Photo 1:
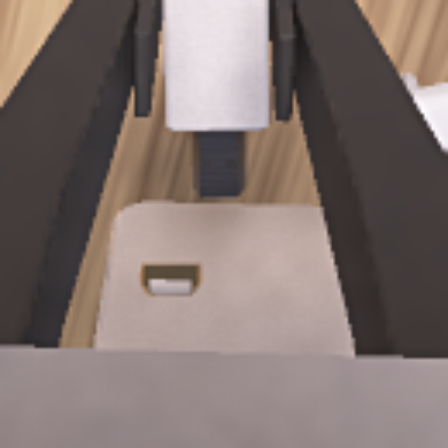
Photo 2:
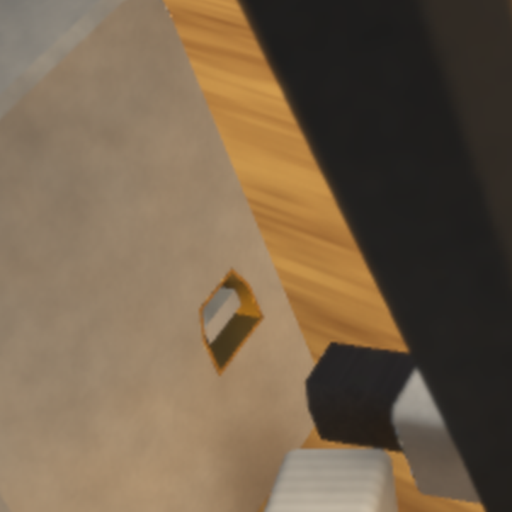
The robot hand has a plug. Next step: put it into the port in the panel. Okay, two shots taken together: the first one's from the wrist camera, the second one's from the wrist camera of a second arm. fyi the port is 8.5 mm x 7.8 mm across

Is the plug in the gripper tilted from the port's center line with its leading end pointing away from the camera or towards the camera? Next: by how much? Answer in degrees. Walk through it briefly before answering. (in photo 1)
If it were straight, the plug would be seen about 61° from end-on
It's seen about 61° from end-on
Its back end leans 61 - 61 = 0°
Answer: 0°
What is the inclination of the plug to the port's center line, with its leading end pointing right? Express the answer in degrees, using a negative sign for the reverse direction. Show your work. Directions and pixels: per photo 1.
Leading end at [219, 186]
20 mm back along its center line: [217, 62]
If it were straight, that would be at [223, 62]
The difference has a component of 5.7 px left
At about 6.92 px/mm, that's 5.7 / 6.92 = 0.8 mm
Its back end leans asin(0.8 / 20) = 2° that way, so its leading end points right
Answer: 2
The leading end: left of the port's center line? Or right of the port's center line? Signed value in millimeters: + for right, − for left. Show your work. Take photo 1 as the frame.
Leading end at [219, 186], port at [170, 279]
Gap along the axis ≈ 16.4 mm
Pushed straight in, it lands at [217, 282]
Its miss has a component of 46.6 px right
Scale that way ≈ 6.55 px/mm
Offset = 46.6 / 6.55 = 7.1 mm
Answer: 7.1
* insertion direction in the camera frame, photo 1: [-0.02, 0.96, 0.29]
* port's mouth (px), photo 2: [228, 317]
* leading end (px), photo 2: [326, 386]
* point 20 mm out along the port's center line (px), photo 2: [390, 345]
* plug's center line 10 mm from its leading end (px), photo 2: [414, 399]
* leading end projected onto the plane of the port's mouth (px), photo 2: [192, 361]
